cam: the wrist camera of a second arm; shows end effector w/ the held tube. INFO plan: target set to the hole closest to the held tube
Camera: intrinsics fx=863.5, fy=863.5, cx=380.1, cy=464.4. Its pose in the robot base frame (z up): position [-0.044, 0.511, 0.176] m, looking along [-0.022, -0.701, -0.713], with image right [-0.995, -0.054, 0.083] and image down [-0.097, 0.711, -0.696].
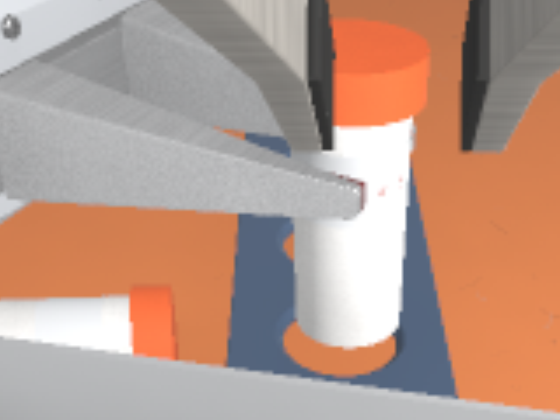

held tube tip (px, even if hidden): (348, 319)
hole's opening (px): (340, 334)
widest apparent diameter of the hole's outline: 115 px
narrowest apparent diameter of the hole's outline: 70 px
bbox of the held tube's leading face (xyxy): [302, 294, 393, 347]
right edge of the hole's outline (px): (397, 338)
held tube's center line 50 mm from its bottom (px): (350, 140)
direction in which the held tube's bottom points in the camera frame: [-0.04, 0.71, 0.70]
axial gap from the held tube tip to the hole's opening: 4.1 mm
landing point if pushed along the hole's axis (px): (347, 331)
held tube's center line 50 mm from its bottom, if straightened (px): (360, 142)
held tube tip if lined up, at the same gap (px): (341, 321)
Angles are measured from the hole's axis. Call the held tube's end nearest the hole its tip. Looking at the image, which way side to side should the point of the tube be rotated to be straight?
Left
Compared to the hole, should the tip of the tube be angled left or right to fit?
Left.
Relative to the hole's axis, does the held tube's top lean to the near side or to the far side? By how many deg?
far side, 1 degree
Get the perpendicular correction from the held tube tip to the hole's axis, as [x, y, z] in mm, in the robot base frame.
[1.8, 1.3, 0.0]
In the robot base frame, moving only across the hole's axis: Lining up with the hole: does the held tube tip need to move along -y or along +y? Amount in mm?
+y, 1.3 mm
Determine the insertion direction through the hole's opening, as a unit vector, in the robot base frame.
[0.00, 0.00, -1.00]
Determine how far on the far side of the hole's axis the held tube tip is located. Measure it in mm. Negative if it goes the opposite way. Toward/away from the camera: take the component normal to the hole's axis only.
1.2
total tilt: 3 degrees
